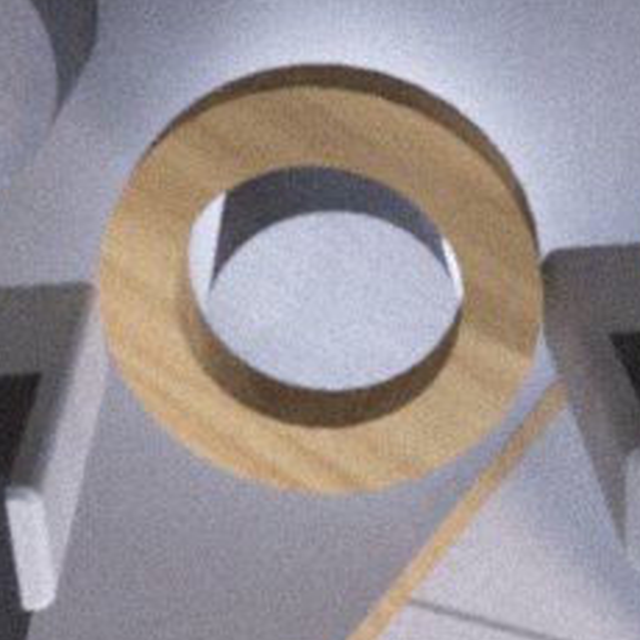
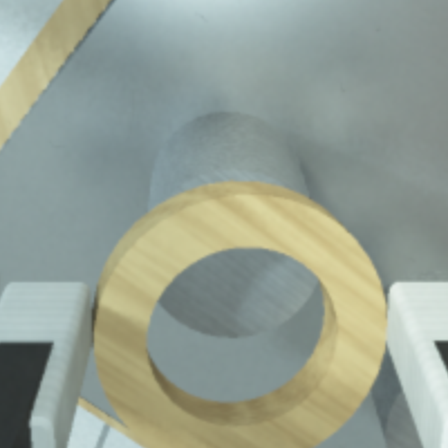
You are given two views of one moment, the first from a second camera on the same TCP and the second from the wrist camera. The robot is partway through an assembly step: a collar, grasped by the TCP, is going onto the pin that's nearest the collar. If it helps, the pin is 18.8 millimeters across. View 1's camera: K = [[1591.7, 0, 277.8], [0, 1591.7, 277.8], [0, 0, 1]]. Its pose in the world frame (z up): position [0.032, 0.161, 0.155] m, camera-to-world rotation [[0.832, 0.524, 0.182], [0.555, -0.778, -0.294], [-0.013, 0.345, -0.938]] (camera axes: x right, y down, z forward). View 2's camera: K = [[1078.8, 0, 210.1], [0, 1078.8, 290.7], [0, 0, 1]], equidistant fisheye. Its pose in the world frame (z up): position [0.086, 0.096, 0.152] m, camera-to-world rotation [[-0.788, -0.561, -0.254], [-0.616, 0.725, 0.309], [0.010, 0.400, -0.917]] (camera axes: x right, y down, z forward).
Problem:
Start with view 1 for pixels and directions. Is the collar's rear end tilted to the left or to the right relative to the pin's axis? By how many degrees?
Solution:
left, 7°
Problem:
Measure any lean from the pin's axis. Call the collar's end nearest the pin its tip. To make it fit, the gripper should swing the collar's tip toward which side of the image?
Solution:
Left
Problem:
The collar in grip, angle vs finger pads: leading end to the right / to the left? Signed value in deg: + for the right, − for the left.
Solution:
8
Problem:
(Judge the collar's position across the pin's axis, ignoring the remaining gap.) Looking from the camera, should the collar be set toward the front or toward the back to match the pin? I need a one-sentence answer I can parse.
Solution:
It should be set toward the back.
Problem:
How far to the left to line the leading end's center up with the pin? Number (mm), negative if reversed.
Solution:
-0.3
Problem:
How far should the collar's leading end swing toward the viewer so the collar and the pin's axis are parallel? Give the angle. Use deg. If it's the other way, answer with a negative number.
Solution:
-4
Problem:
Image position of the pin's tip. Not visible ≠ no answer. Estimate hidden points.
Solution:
(332, 336)
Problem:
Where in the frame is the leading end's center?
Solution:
(325, 267)
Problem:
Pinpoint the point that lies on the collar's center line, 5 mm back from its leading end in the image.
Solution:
(317, 297)
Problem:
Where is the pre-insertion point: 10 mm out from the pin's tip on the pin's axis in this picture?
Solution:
(335, 393)
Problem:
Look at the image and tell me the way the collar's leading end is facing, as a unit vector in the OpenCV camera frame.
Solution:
[0.13, -0.41, 0.90]
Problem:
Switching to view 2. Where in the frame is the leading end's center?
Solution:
(234, 318)
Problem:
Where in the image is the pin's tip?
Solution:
(232, 256)
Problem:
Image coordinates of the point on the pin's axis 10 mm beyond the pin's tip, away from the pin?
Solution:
(235, 295)
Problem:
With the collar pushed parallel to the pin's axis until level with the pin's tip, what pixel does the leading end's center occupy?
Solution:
(233, 309)
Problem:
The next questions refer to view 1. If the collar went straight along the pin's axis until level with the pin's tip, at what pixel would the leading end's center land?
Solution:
(325, 256)
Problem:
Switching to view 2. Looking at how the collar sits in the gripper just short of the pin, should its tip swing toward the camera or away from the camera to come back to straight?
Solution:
Its tip should swing 3° toward the camera.
